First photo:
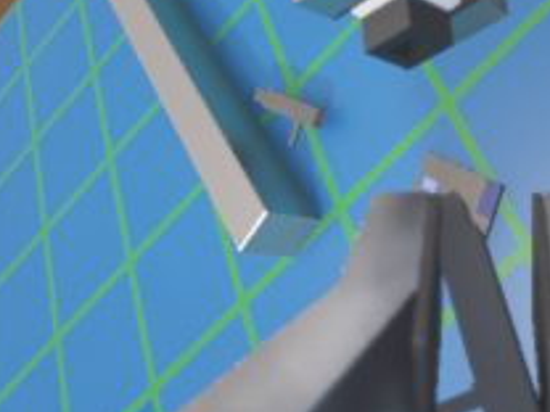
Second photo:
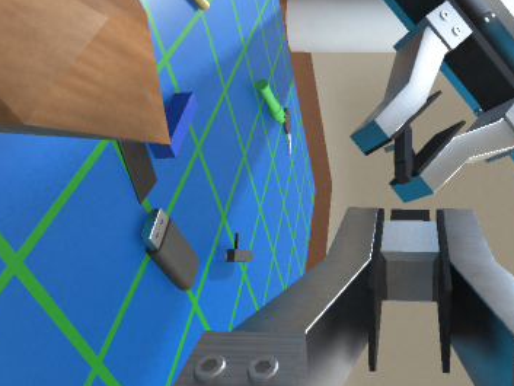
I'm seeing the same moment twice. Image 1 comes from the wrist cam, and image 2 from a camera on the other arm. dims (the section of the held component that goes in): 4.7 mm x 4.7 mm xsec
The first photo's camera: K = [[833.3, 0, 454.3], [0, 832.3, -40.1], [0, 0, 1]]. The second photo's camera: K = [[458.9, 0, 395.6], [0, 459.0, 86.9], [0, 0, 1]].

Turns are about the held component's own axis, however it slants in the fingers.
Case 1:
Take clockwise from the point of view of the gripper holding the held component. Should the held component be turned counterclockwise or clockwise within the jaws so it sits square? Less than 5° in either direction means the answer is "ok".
Clockwise

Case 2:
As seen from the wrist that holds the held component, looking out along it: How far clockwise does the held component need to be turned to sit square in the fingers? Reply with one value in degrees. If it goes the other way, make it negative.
16

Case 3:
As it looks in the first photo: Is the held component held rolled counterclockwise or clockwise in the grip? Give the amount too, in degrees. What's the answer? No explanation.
16° counterclockwise

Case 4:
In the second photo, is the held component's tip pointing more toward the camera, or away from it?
Toward
